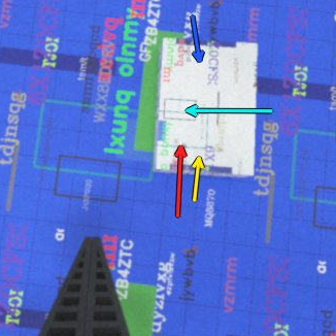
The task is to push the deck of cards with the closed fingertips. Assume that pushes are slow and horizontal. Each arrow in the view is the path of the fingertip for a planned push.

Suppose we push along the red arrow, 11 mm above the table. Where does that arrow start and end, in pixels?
From (177, 216) to (181, 147)

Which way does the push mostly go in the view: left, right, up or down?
up

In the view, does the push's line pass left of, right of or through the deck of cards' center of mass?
Left of it

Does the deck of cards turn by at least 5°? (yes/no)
yes
